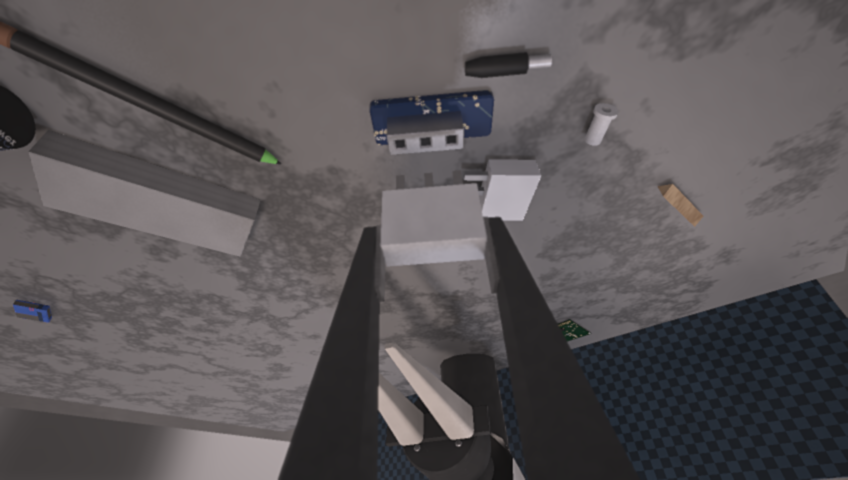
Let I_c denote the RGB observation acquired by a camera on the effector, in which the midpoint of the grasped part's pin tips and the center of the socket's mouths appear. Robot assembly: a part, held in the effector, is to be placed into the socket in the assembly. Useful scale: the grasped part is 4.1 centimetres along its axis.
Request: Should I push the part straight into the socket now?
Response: Yes. It's lined up and straight, so guide it straight in.
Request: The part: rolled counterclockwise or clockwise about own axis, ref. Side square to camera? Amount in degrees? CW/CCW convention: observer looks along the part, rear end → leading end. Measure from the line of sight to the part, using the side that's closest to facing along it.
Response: 0°
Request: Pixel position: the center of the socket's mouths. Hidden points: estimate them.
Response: (425, 142)
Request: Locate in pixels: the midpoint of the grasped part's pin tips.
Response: (428, 176)
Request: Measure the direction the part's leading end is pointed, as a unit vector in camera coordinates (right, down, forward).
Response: [-0.04, -0.80, 0.60]
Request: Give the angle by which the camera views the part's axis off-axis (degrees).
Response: 42°
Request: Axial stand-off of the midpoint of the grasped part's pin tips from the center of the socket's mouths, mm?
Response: 22.7 mm
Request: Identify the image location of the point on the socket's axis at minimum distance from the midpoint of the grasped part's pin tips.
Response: (428, 176)
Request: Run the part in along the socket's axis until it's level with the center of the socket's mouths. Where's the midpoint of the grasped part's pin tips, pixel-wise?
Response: (425, 142)
